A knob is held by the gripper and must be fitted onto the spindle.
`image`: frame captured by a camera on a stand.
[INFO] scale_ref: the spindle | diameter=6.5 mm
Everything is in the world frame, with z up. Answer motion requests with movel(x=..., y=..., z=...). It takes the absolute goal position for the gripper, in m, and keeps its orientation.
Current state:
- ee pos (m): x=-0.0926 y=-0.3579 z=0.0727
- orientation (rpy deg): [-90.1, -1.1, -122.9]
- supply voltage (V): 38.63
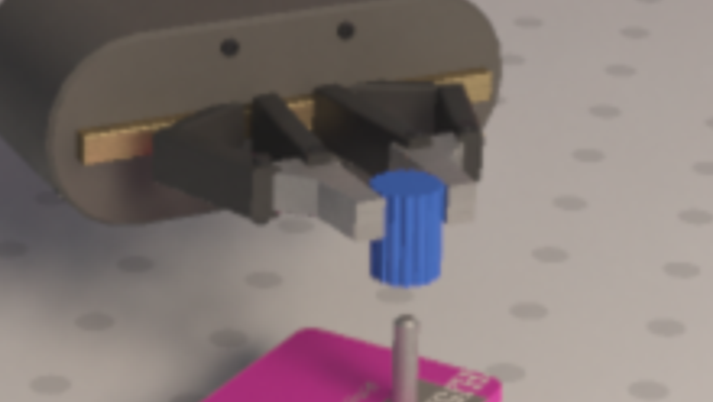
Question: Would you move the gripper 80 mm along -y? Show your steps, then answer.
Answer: Now at x=-0.0926 y=-0.3579 z=0.0727
Move by x=0.0000 y=-0.0800 z=0.0000
x: -0.0926 + 0.0000 = -0.0926
y: -0.3579 - 0.0800 = -0.4379
z: 0.0727 + 0.0000 = 0.0727
=> movel(x=-0.0926, y=-0.4379, z=0.0727)
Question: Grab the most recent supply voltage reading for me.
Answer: 38.63 V
